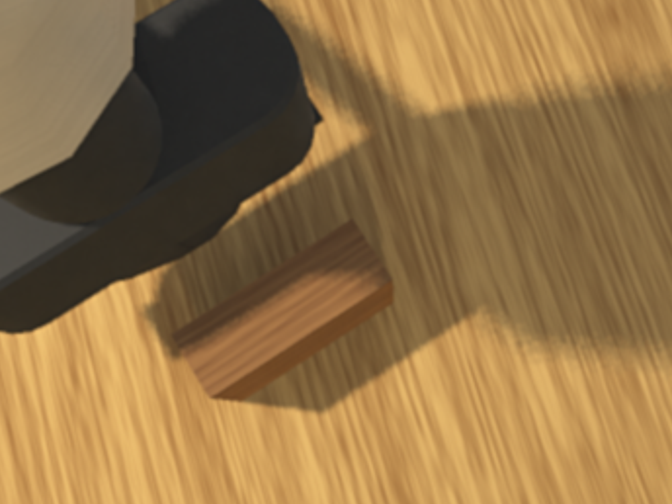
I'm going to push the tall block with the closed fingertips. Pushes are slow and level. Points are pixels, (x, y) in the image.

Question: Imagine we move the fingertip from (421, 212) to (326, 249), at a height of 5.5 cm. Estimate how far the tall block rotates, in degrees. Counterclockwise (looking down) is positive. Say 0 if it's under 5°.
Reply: 7

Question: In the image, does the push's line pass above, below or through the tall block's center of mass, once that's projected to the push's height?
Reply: Above it

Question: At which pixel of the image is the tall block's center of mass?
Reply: (292, 316)
